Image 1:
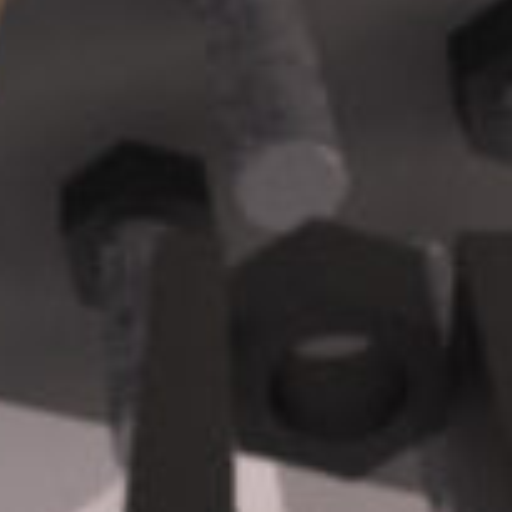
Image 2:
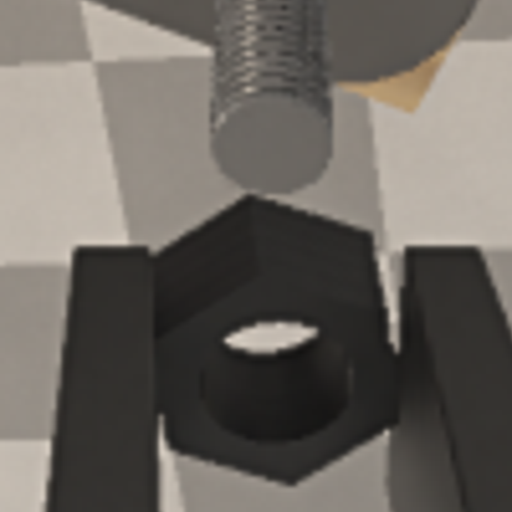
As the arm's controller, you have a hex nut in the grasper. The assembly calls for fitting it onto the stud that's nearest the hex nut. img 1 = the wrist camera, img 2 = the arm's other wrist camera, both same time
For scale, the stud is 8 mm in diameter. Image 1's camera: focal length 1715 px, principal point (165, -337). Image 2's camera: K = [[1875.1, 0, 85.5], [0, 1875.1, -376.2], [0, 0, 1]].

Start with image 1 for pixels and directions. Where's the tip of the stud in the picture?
(291, 189)

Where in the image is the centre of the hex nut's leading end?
(327, 306)

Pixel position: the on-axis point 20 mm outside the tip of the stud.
(344, 415)

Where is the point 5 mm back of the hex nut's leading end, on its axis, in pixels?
(335, 367)

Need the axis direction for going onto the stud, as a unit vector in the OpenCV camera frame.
[-0.09, -0.38, 0.92]

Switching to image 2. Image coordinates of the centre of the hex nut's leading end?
(264, 293)

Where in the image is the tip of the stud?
(271, 147)

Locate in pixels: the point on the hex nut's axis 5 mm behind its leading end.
(273, 359)

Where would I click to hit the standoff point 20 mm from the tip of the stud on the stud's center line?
(272, 390)

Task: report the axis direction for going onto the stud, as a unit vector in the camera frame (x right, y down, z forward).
[0.09, -0.38, 0.92]

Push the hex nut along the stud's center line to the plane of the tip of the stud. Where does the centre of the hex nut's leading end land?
(264, 157)

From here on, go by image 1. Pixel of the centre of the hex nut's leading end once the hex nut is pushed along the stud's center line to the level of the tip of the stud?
(297, 180)

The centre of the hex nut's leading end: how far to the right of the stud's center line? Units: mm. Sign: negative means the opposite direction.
0.5

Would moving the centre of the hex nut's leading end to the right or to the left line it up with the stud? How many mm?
Left, 0.5 mm
